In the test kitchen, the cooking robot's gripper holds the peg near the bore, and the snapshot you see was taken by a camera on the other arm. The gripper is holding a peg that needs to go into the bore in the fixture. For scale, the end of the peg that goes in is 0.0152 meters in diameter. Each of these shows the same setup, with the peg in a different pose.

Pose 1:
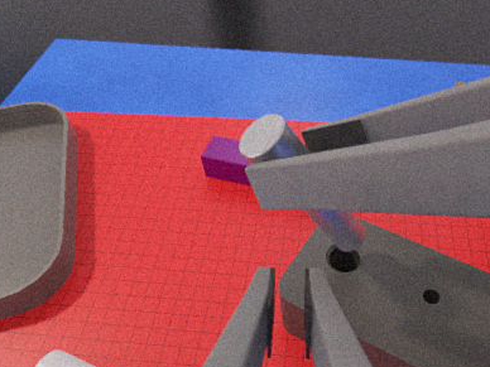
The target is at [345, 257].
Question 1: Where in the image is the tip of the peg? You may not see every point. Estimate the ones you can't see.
[352, 238]
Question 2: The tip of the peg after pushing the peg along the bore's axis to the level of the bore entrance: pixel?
[349, 257]
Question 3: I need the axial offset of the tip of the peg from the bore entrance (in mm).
15.9

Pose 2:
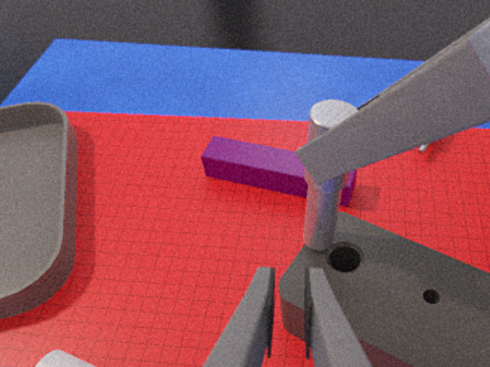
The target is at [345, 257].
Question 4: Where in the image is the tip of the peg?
[317, 240]
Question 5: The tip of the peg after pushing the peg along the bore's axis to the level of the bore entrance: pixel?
[317, 241]
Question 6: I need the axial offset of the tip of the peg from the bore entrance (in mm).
0.9

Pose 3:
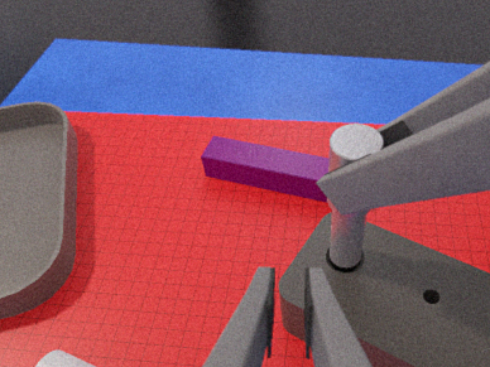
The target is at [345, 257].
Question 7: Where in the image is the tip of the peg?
[345, 255]
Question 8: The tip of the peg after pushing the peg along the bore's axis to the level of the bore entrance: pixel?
[345, 257]
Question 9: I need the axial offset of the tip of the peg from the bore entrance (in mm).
1.1

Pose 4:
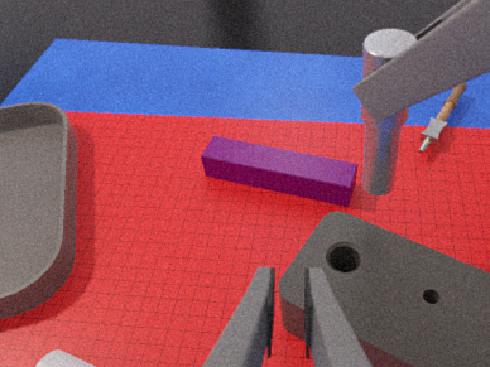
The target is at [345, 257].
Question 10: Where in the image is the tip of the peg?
[377, 186]
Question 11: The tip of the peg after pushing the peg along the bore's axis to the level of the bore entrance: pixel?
[373, 215]
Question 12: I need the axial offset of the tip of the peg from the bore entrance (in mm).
22.7

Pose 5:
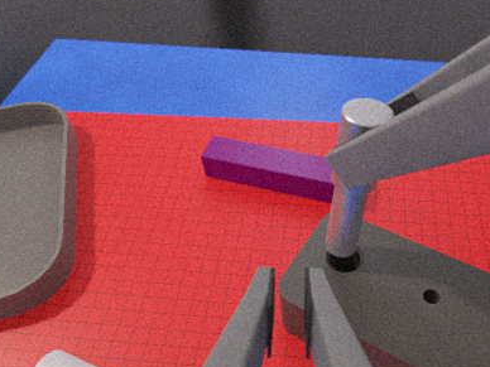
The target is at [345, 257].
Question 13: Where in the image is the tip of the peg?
[340, 247]
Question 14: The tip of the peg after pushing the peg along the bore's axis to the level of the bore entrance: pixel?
[339, 254]
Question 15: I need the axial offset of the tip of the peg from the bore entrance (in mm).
6.3

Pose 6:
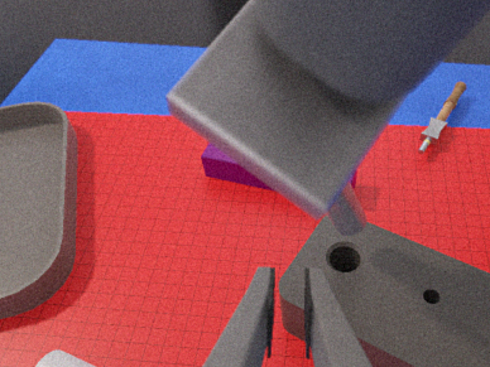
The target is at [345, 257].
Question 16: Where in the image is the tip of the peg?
[351, 223]
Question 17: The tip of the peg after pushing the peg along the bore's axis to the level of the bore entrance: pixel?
[348, 250]
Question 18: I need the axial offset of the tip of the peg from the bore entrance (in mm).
21.9

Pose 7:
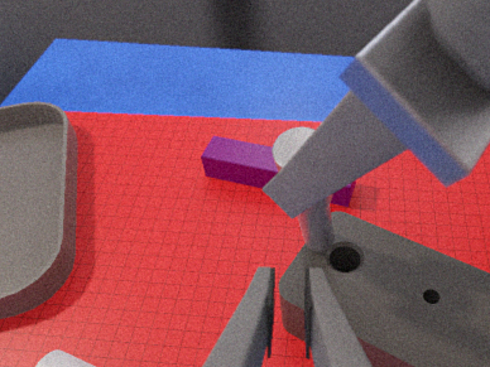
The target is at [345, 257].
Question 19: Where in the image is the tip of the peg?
[319, 238]
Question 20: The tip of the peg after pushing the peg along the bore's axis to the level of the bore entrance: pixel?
[319, 241]
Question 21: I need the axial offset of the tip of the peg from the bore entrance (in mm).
1.8

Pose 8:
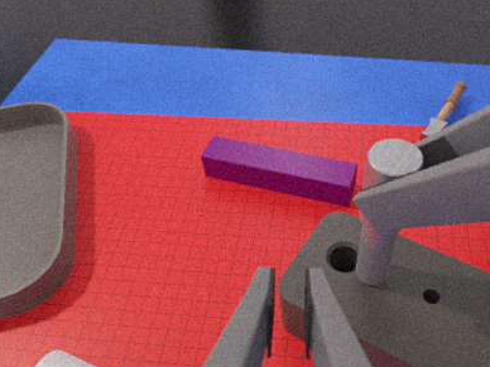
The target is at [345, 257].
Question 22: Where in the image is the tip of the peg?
[371, 272]
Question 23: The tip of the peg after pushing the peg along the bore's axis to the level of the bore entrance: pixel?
[371, 273]
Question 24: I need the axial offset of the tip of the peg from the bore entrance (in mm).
0.3
